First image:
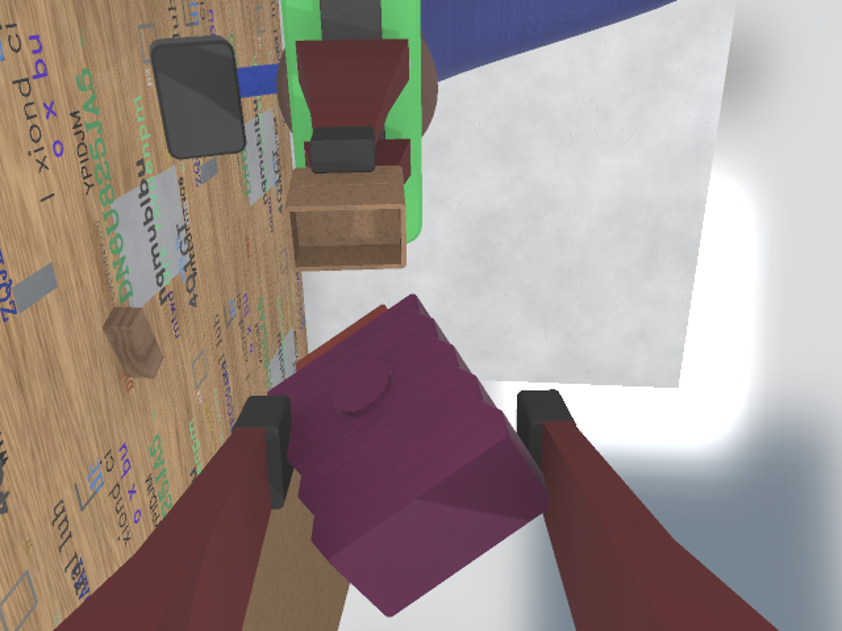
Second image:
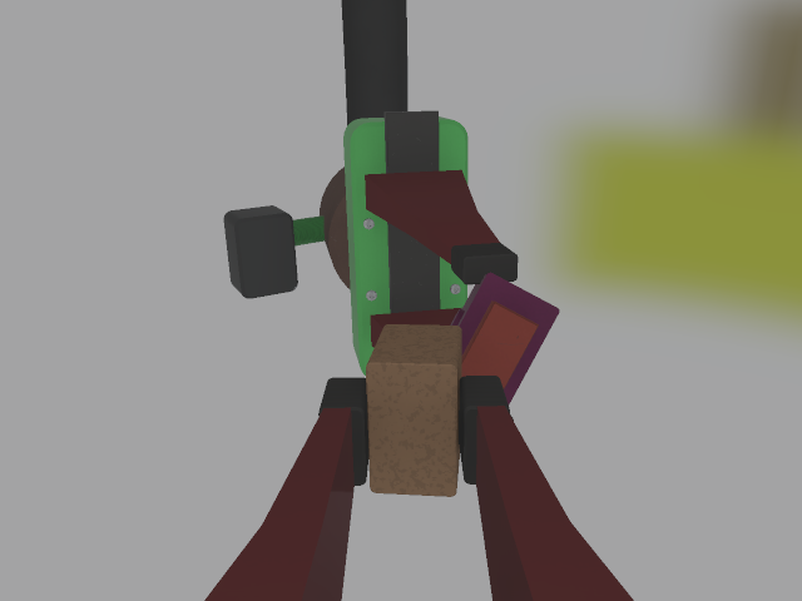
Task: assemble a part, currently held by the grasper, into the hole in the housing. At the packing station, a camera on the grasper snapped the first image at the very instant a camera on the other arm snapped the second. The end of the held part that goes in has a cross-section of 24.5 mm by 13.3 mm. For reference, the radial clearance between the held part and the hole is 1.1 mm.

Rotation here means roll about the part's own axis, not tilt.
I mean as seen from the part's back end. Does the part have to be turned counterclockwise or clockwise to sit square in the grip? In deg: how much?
28.7 degrees clockwise
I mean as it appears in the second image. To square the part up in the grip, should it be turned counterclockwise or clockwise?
Counterclockwise
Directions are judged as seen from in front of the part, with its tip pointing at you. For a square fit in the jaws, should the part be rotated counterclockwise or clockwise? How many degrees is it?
28.7 degrees counterclockwise
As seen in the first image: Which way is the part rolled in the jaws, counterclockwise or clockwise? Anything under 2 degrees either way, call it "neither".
Counterclockwise
